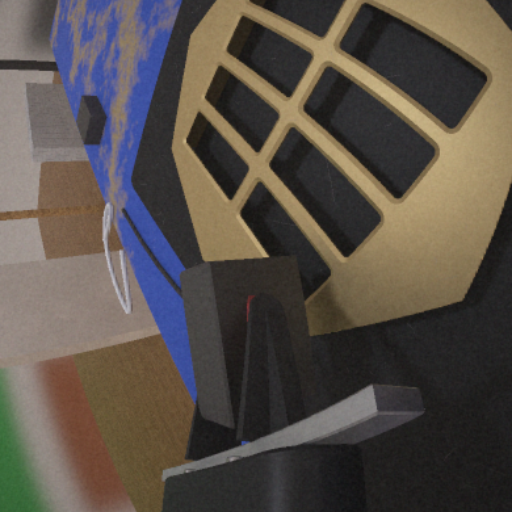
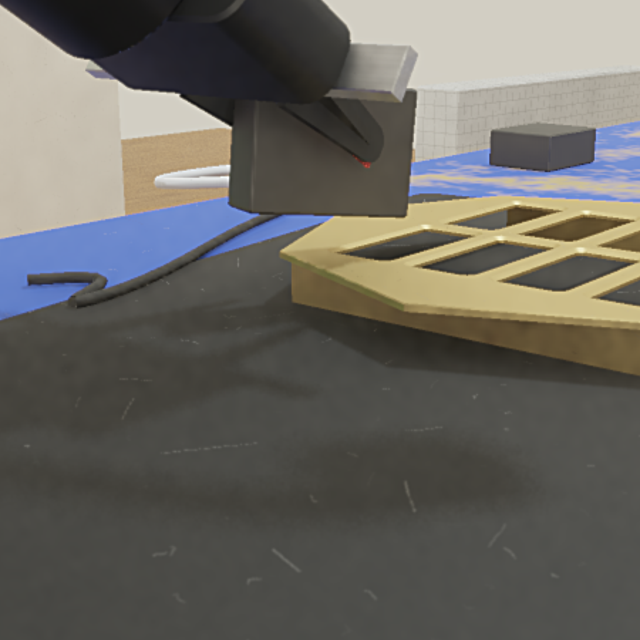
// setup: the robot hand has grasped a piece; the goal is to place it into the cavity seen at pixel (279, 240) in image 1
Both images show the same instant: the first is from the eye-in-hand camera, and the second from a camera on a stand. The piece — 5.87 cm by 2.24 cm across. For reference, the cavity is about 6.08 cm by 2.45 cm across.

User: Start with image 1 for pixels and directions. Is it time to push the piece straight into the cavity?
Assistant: Not yet. Swing the piece's rear end 6 degrees toward the bottom of the picture and 2 degrees to the near side, pivoting on its leading end. Twist it 27 degrees counterclockwise, as seen from its rear end. Shift the piece 39.4 mm toward the top of the picture and 6.3 mm to the far side. Then slide it straight in.
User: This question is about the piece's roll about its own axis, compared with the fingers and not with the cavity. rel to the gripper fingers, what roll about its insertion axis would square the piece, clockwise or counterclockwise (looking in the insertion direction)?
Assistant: counterclockwise
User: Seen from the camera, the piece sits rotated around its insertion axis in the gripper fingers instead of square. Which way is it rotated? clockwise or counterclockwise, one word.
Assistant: clockwise
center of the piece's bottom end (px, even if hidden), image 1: x=290, y=326
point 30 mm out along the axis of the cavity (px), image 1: x=231, y=247
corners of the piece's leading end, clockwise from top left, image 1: x=264, y=266, x=296, y=257, x=316, y=390, x=283, y=387
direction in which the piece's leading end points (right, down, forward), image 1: [0.86, -0.01, 0.50]
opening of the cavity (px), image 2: x=407, y=241
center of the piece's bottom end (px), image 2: x=318, y=212
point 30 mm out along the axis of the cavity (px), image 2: x=409, y=159
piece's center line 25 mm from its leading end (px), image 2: x=323, y=138
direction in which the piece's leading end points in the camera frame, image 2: [-0.08, 0.97, 0.23]
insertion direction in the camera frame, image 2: [-0.01, 0.95, 0.31]
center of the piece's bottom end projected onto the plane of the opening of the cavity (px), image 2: x=318, y=254
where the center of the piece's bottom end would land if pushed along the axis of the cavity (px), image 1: x=310, y=317
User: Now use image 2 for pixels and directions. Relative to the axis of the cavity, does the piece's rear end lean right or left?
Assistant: right
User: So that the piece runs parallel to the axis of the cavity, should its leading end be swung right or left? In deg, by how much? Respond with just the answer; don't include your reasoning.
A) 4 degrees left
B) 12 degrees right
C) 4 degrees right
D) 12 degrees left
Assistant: C
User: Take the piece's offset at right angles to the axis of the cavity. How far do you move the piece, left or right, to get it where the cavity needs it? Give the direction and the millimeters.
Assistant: 31.8 mm right
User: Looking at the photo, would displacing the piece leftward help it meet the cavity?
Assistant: No
